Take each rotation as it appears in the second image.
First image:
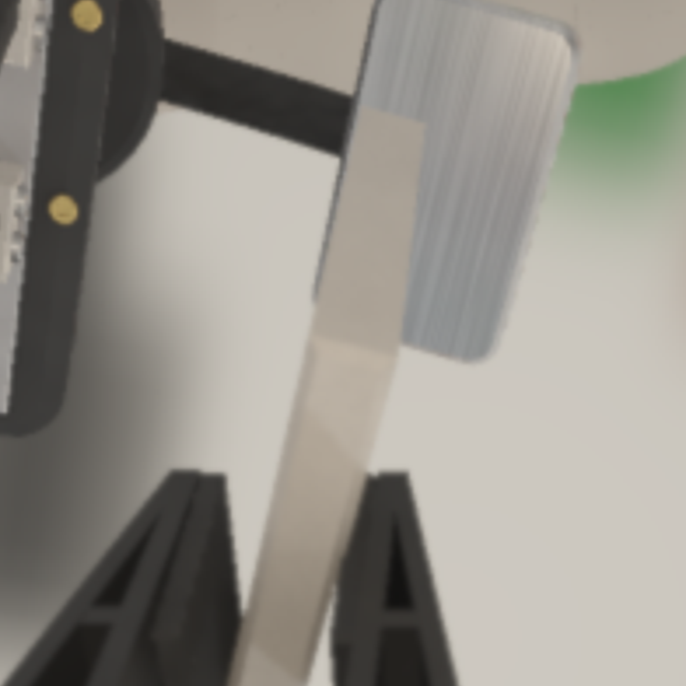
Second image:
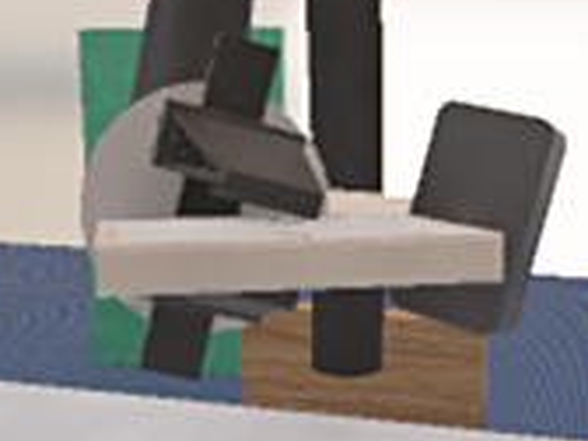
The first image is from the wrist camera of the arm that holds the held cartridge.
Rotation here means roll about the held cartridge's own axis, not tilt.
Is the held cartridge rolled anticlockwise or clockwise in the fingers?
anticlockwise
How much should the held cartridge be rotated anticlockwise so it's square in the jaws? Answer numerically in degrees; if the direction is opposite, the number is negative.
-15
